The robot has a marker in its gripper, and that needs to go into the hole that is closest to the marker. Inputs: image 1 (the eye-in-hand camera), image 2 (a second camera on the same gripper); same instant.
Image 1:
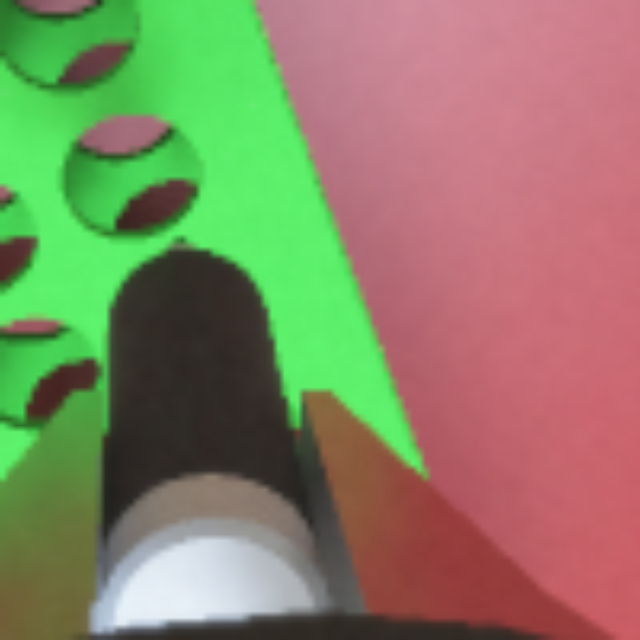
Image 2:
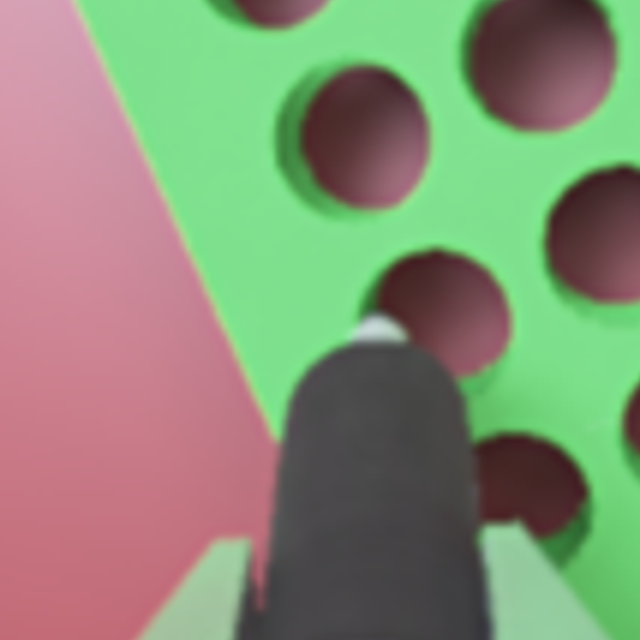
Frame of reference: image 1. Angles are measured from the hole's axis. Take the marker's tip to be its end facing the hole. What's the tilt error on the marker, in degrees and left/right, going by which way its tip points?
1.9° right
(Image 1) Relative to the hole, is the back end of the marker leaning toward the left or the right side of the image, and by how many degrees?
Toward the left side, 1.9 degrees
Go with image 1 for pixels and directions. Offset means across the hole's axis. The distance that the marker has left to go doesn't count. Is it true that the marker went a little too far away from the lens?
Yes
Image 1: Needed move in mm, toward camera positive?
3.0 mm
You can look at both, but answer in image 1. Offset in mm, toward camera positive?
-3.0 mm
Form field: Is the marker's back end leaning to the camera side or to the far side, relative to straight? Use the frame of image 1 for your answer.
The back end leans 13.3° to the camera side.
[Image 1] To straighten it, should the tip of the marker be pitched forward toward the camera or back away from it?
The tip should be pitched forward toward the camera.
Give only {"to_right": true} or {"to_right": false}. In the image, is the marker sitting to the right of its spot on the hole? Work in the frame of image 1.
{"to_right": true}
